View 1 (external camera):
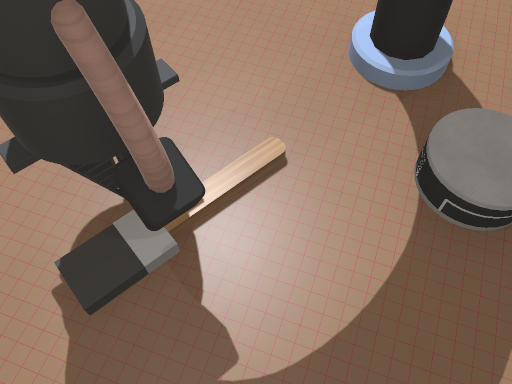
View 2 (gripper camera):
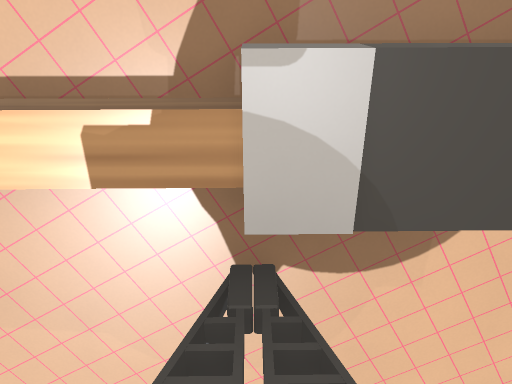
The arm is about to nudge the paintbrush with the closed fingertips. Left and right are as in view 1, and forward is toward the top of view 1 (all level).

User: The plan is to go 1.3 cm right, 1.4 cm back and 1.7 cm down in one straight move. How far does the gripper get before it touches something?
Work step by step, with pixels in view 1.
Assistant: Path of the gripper's tip: [131, 192] to [151, 220]
Height above the table: 0.5 cm to -1.2 cm
After 0.9 cm, a finger hits the table at [129, 201].
Answer: About 0.9 cm
